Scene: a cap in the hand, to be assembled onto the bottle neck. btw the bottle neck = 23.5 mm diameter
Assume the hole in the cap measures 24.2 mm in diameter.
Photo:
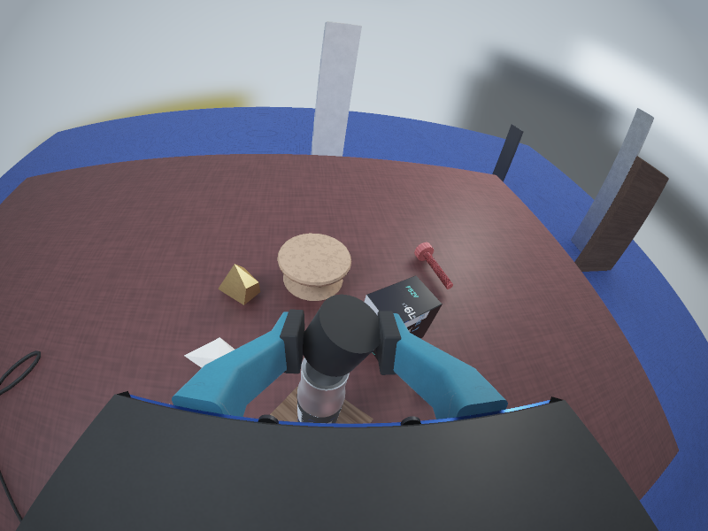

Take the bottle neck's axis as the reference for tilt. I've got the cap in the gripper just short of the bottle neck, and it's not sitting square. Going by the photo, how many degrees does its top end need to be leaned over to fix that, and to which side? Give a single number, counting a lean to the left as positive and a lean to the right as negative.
17°
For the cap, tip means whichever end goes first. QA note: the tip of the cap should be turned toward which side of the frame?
Right
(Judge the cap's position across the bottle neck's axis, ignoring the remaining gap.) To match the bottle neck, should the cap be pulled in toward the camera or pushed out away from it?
Pulled in
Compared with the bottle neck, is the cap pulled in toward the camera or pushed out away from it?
Pushed out
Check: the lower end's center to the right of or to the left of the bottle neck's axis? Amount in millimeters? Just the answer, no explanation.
0.5 mm right
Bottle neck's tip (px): (325, 367)
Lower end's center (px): (330, 348)
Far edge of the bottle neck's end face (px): (329, 348)
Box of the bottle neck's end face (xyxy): [302, 348, 348, 389]
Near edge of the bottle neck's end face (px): (321, 388)
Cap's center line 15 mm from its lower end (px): (344, 332)
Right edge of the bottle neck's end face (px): (348, 371)
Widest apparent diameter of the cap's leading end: 61 px
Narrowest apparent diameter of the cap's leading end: 49 px
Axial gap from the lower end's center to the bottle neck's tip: 15.0 mm
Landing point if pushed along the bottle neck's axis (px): (327, 364)
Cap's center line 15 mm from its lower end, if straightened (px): (333, 330)
